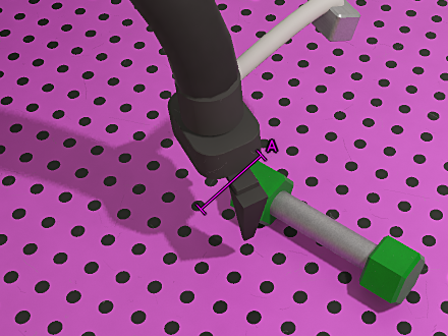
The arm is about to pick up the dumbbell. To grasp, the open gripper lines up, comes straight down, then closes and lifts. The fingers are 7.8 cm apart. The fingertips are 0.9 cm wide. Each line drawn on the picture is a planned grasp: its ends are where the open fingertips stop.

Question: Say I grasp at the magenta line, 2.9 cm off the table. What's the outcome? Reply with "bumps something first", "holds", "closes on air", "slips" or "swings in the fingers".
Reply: closes on air
